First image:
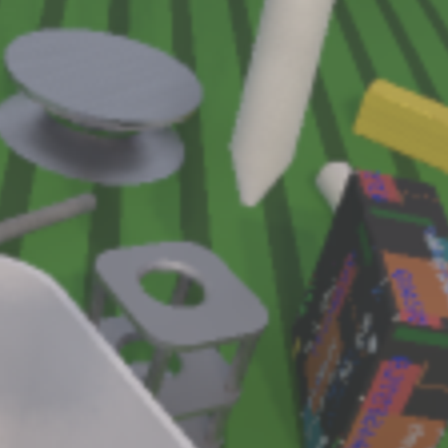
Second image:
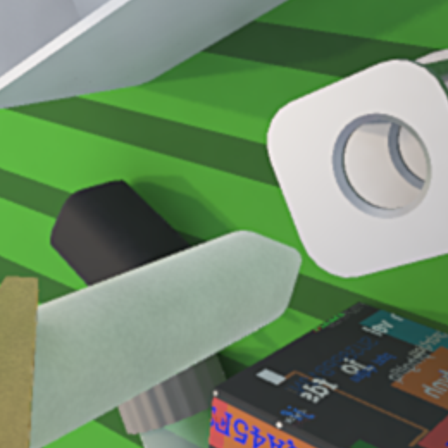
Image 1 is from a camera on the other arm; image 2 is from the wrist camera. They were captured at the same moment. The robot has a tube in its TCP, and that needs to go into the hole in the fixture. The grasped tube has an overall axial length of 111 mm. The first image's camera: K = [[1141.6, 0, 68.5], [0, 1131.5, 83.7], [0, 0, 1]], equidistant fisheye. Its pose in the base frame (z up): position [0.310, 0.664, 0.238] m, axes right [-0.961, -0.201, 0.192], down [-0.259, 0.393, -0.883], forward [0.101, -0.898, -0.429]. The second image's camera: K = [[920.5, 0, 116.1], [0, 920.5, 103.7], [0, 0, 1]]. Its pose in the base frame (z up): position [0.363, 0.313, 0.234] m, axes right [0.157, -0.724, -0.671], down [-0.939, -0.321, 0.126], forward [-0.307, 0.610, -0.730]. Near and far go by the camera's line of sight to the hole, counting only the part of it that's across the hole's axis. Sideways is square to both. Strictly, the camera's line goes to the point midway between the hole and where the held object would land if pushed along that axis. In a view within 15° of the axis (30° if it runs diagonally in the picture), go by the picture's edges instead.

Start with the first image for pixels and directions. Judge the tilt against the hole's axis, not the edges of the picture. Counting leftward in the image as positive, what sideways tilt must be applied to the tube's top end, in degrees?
-2.6°

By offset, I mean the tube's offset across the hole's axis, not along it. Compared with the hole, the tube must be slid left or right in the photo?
Left

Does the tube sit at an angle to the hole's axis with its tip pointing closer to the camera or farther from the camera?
Closer

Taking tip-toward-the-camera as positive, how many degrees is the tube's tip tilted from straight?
1.9 degrees
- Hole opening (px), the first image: (174, 283)
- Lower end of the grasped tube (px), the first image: (248, 201)
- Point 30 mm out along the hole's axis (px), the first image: (200, 197)
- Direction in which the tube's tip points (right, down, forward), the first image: [-0.16, 0.91, 0.39]
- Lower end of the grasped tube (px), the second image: (291, 258)
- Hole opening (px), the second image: (379, 166)
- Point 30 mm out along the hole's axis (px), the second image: (307, 193)
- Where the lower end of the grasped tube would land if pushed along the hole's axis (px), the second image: (369, 222)
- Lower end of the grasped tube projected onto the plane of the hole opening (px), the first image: (218, 293)
